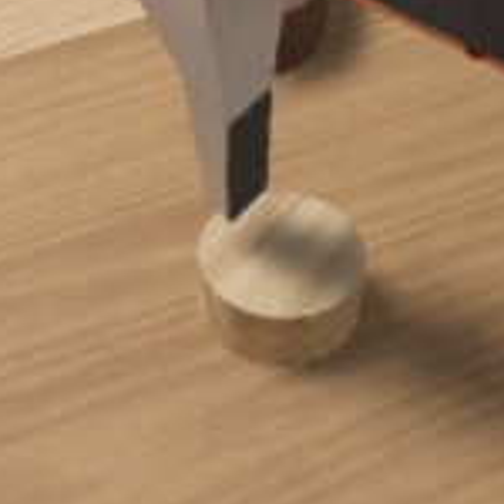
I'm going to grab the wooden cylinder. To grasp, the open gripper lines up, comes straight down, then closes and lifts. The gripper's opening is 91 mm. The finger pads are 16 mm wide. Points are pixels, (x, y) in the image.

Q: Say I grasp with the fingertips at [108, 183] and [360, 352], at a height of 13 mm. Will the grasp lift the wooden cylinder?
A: Yes.
